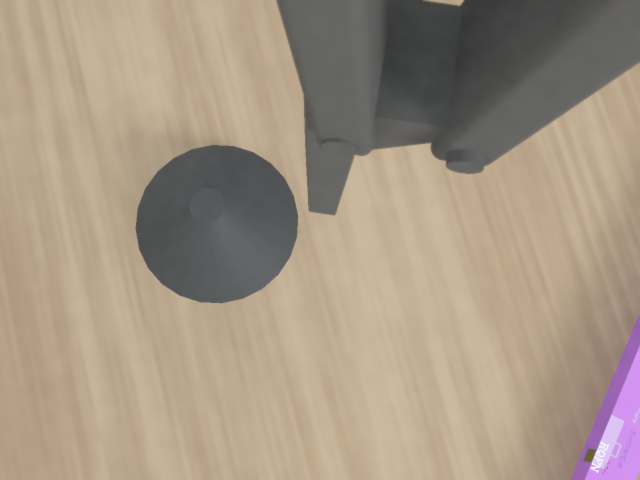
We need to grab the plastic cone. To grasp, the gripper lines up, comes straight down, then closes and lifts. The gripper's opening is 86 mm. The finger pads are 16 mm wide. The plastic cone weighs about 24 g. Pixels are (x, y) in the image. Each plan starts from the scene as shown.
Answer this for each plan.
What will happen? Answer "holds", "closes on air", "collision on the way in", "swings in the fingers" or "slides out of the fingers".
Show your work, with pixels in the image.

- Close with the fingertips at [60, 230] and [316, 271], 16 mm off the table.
Way in: clear.
The fingers overlap it by 8 mm from their tips.
They meet a corner or a slope.
That's too steep for friction to hold.
Answer: slides out of the fingers

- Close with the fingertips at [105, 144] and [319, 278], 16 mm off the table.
Way in: clear.
The fingers overlap it by 8 mm from their tips.
They meet a corner or a slope.
That's too steep for friction to hold.
Answer: slides out of the fingers
